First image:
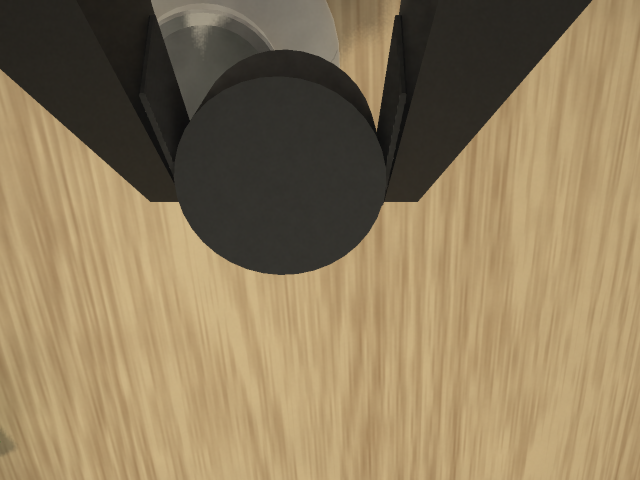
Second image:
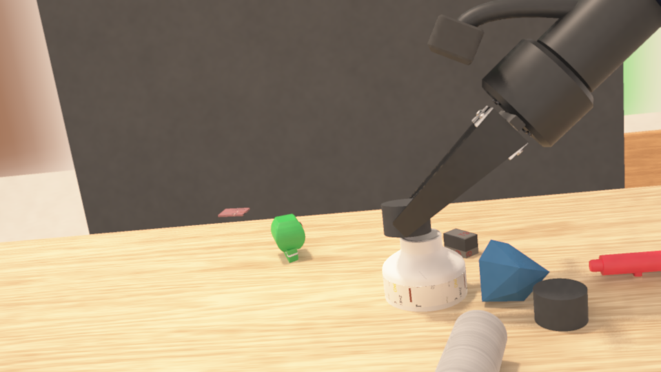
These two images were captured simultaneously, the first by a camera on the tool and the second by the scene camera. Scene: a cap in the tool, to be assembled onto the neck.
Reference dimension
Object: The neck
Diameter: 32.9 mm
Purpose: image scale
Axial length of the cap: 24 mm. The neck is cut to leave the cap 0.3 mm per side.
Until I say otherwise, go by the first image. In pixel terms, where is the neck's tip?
(207, 93)
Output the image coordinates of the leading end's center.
(286, 140)
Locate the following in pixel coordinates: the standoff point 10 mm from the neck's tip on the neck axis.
(207, 105)
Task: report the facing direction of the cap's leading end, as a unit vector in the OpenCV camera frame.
[0.00, -0.45, 0.89]
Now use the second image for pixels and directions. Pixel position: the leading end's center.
(407, 232)
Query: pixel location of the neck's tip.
(420, 234)
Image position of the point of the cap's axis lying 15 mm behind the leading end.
(405, 213)
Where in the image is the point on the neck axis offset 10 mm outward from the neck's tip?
(419, 222)
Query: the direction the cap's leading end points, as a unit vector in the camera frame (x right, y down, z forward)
[0.10, 0.99, 0.11]
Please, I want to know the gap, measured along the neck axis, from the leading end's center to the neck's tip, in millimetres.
7.6
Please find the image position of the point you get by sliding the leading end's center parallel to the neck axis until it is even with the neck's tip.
(408, 242)
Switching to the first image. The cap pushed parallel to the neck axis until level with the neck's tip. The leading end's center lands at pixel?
(282, 129)
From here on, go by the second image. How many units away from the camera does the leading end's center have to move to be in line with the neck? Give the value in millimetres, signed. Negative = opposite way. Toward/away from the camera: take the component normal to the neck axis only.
+14.7
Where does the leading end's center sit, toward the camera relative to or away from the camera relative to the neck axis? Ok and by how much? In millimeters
14.7 mm toward
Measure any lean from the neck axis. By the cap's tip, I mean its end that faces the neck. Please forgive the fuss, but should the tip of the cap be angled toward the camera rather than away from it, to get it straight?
No
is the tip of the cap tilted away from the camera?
no
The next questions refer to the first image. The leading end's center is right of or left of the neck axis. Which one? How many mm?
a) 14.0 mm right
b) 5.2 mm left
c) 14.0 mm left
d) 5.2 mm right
a
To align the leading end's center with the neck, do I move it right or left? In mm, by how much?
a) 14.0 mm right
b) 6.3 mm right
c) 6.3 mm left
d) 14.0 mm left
d
